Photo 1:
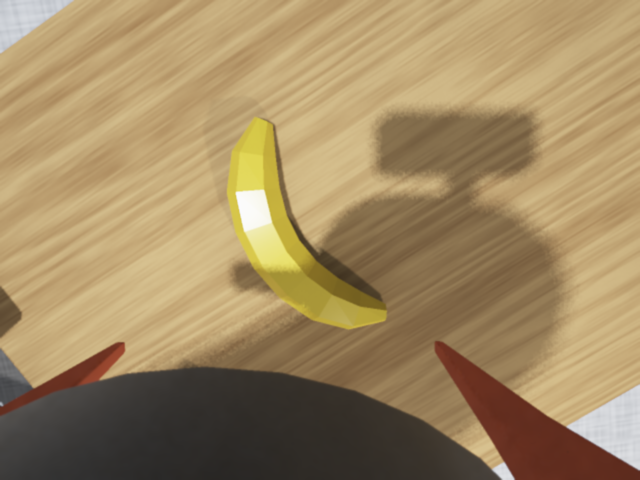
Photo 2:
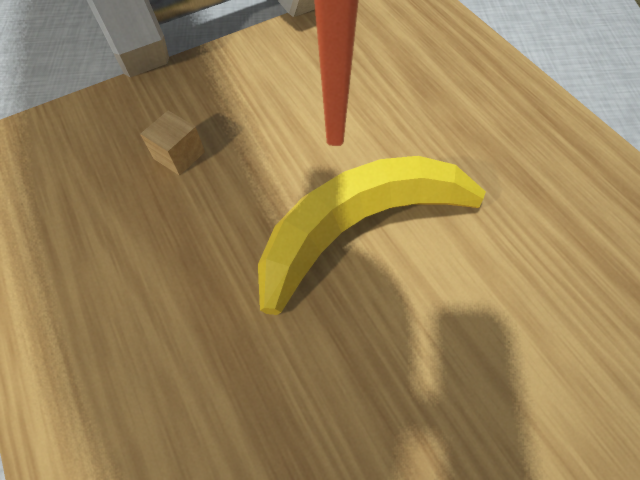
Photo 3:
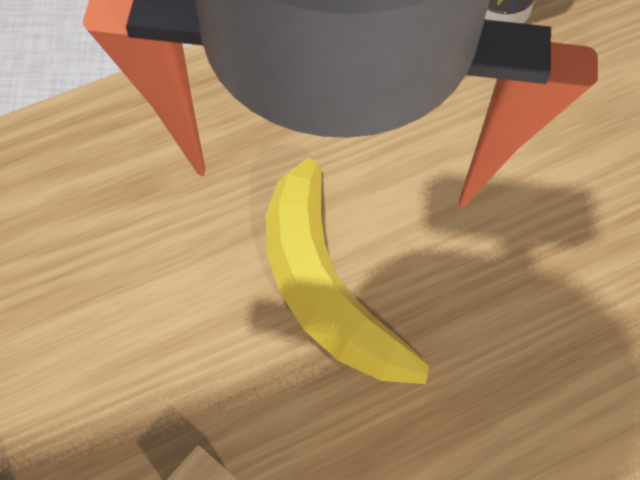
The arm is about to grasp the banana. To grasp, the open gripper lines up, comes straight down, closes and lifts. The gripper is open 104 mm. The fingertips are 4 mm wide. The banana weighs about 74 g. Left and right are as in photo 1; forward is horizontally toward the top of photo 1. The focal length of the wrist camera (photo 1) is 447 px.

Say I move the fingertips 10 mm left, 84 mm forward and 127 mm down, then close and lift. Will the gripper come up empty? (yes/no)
yes

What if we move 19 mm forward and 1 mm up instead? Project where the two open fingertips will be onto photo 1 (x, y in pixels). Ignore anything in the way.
(118, 292) and (438, 292)

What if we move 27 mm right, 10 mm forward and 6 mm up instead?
(199, 325) and (522, 325)

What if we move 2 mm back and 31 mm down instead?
(156, 321) and (413, 321)

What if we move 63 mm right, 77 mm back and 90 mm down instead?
(313, 411) and (496, 410)

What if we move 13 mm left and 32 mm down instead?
(125, 314) and (382, 314)

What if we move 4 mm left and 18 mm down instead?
(135, 327) and (411, 326)

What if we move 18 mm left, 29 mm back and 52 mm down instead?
(136, 362) and (363, 361)
